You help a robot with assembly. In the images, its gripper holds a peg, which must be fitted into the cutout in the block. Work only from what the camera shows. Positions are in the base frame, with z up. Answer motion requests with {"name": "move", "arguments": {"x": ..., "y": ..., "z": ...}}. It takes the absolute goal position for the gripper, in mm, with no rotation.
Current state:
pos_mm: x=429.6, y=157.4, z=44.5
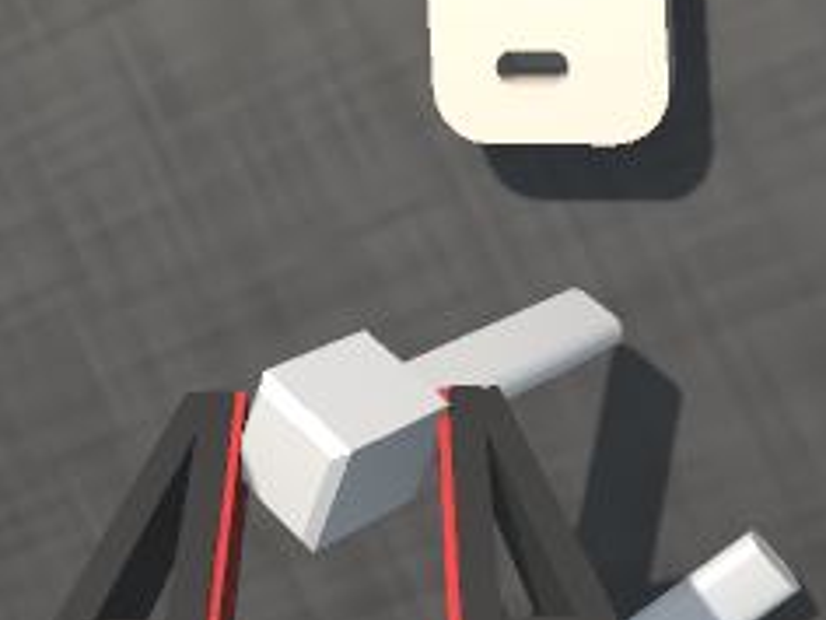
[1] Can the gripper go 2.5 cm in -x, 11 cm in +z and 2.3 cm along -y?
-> {"name": "move", "arguments": {"x": 404.6, "y": 134.4, "z": 154.5}}
